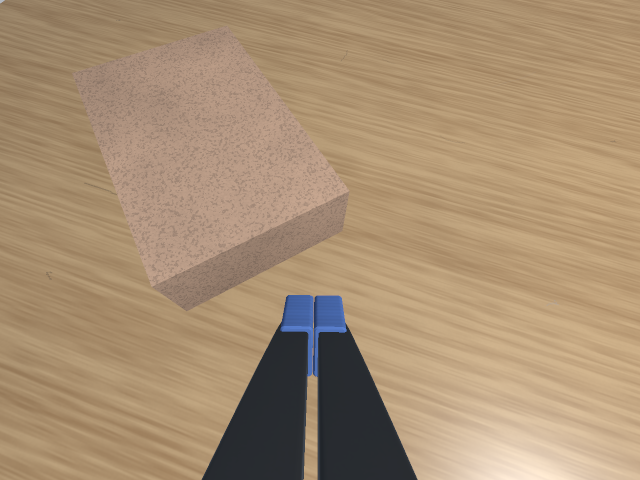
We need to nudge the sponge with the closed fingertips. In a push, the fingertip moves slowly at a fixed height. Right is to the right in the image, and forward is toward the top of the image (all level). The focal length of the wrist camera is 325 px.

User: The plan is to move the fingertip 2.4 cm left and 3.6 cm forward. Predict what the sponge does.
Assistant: It slides along with almost no turn.
